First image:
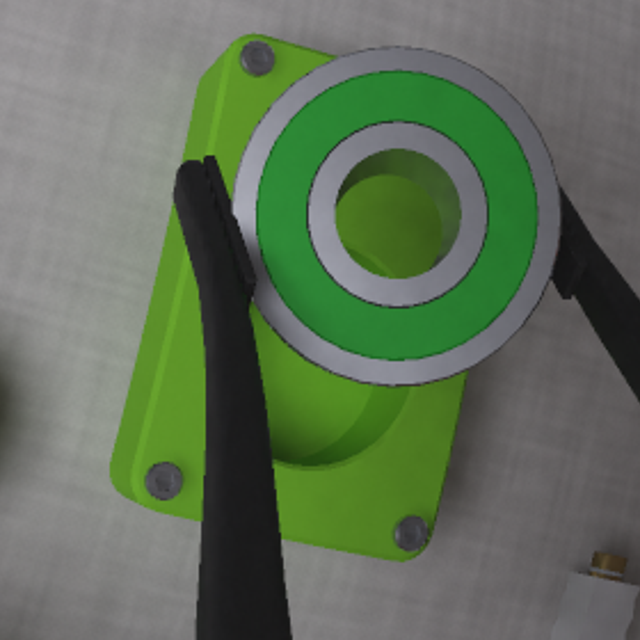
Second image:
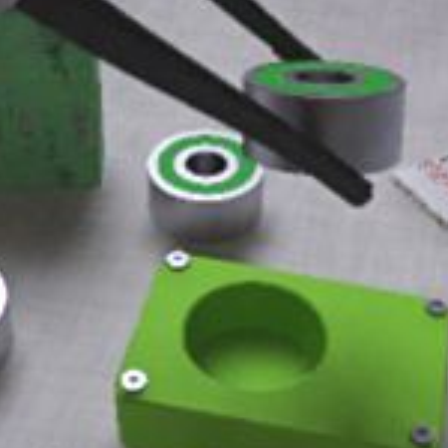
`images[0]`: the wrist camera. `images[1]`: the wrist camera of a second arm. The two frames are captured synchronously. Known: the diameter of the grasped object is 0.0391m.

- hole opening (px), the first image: [316, 353]
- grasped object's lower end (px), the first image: [386, 231]
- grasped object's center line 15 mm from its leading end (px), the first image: [395, 217]
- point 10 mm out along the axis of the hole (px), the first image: [337, 350]
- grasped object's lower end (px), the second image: [321, 151]
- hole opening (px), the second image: [255, 333]
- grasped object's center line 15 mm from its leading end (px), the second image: [323, 92]
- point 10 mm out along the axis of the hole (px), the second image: [257, 307]
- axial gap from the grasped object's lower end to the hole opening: 54.7 mm
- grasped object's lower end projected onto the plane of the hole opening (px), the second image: [302, 307]
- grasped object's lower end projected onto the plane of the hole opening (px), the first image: [262, 274]

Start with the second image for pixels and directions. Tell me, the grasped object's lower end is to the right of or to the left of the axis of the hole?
right

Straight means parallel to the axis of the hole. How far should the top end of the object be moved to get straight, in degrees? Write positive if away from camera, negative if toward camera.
-19°

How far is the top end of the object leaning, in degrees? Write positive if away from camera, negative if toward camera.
+19°

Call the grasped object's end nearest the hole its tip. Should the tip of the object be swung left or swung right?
It should be swung left.

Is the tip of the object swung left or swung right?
It's swung right.

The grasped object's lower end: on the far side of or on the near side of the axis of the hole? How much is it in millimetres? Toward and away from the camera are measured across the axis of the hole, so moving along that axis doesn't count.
far side, 11.8 mm
